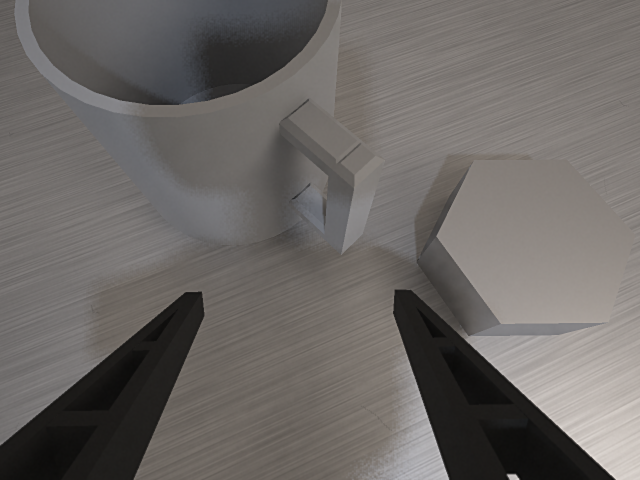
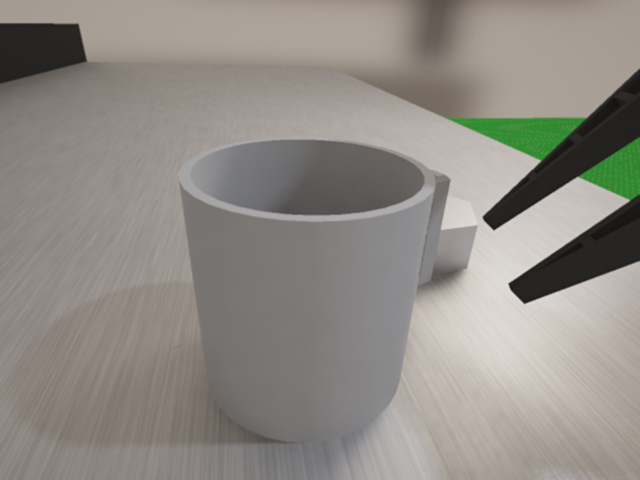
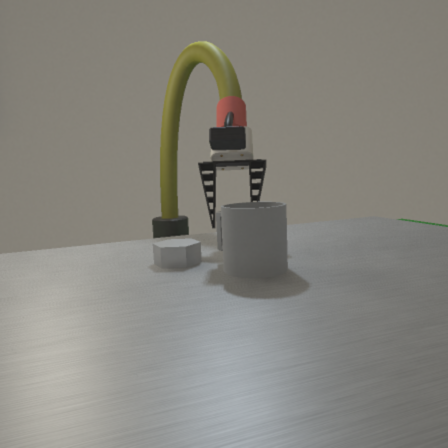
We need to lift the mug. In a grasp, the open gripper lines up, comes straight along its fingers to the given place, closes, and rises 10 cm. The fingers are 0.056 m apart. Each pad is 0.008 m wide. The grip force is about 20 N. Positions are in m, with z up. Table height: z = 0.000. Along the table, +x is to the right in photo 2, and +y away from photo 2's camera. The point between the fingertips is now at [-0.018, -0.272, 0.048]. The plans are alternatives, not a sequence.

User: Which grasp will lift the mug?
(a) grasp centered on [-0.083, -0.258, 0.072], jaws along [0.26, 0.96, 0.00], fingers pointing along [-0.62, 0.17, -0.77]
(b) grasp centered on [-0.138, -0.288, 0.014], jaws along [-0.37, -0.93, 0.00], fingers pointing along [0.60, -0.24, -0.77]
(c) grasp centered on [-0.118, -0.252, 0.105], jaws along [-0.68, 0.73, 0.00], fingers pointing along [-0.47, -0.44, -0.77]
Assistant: (a)

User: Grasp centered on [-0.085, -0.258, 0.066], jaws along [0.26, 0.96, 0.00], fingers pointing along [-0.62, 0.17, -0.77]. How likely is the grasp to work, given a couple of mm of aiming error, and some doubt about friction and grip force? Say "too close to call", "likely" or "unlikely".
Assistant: likely

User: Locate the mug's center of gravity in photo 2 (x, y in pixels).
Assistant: [317, 284]

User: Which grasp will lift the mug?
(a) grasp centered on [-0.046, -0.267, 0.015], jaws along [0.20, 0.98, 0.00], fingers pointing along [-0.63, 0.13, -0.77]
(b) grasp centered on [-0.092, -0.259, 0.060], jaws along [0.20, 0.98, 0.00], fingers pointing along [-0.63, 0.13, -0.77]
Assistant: (b)

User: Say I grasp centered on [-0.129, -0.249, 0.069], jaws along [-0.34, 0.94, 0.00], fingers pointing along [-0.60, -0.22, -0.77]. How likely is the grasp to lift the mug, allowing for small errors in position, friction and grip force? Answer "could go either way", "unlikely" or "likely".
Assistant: likely

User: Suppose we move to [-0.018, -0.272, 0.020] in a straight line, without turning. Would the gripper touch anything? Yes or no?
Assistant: No

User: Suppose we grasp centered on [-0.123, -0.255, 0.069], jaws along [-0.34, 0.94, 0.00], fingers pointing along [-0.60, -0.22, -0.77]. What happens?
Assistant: It's held firmly, and lifts cleanly.

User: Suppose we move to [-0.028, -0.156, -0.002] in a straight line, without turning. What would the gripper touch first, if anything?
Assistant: The hexagonal solid steel block

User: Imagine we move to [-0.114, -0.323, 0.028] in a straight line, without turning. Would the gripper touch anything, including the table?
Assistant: Yes

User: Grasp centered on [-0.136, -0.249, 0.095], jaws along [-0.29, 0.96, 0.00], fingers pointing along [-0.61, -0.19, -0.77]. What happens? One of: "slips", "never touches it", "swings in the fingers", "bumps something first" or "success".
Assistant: never touches it
